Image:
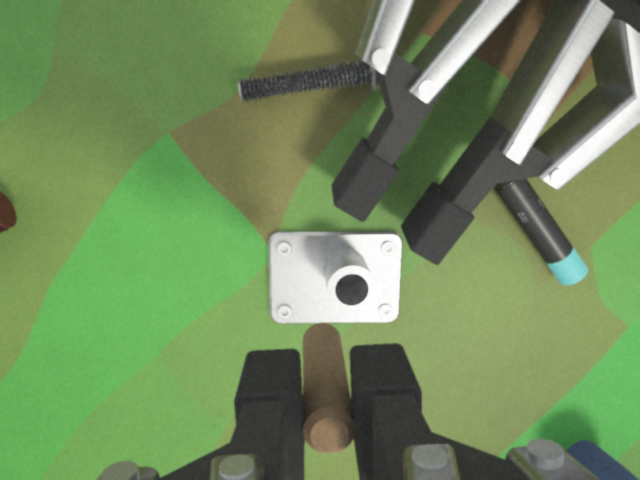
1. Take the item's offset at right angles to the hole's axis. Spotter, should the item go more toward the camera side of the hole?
Yes

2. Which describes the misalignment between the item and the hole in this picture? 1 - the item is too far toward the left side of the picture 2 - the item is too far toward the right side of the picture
1

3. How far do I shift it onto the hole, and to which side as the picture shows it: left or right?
11.6 mm to the right

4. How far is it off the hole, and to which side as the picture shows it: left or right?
11.6 mm to the left
